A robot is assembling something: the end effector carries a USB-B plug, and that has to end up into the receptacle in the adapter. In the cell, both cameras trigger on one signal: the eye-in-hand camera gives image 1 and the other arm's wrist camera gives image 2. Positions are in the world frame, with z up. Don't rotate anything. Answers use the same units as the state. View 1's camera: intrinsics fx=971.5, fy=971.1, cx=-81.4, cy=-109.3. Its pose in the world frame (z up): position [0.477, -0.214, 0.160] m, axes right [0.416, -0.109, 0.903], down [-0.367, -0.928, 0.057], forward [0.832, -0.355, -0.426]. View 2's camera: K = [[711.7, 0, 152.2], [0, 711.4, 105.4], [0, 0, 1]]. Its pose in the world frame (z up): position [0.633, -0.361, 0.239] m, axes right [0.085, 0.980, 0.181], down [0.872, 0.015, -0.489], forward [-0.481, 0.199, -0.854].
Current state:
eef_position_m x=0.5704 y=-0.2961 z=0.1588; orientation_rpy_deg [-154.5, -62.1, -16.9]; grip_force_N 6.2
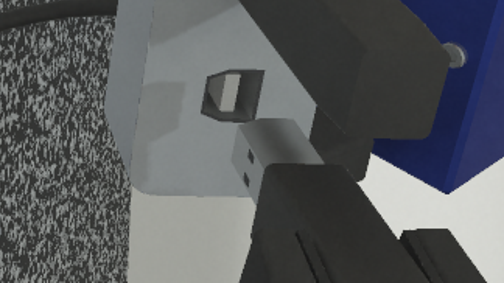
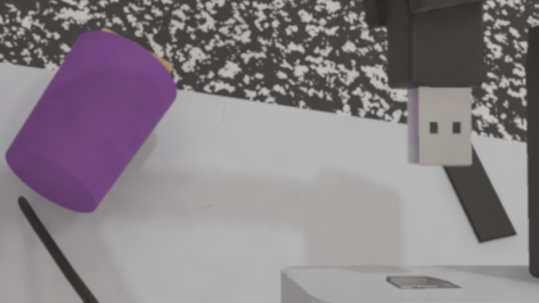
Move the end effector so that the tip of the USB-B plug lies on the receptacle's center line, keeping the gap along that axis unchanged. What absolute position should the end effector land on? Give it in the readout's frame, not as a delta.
x=0.5713 y=-0.3004 z=0.1607
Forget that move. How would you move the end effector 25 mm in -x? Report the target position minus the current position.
x=-0.0250 y=0.0000 z=0.0000
